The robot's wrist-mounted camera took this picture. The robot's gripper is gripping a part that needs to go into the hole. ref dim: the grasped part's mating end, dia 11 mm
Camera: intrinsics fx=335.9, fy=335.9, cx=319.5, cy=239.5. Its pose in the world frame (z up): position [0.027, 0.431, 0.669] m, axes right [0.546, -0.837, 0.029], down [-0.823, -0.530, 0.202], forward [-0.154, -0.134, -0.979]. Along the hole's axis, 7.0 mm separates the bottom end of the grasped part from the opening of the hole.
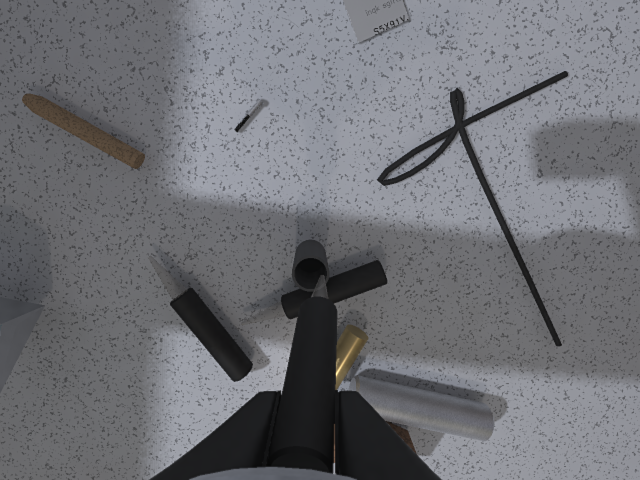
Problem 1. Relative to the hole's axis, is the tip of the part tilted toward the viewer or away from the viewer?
Toward
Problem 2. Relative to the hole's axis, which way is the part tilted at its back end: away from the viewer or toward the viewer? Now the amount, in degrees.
Away, 11.3°
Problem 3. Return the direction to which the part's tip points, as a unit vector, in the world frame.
[0.22, 0.03, -0.98]
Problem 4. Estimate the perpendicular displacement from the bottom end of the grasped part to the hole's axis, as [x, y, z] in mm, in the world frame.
[-3.8, 4.8, 0.0]
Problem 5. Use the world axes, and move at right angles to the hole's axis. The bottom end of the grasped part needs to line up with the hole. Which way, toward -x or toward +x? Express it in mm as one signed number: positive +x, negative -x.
-3.8
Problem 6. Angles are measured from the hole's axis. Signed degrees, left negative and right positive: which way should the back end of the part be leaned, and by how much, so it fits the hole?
+5.8°
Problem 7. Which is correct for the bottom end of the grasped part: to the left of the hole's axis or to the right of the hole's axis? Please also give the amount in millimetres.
Right, 6.1 mm
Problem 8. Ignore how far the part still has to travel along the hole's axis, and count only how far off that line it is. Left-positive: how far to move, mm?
6.1 mm
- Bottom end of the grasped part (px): (322, 276)
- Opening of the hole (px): (310, 273)
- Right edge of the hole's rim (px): (326, 272)
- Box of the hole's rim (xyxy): [294, 257, 326, 289]
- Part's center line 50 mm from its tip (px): (314, 340)
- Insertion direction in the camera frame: [-0.03, -0.20, 0.98]
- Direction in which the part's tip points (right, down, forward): [0.06, -0.39, 0.92]
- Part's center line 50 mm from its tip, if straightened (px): (326, 317)
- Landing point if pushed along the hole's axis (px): (321, 272)
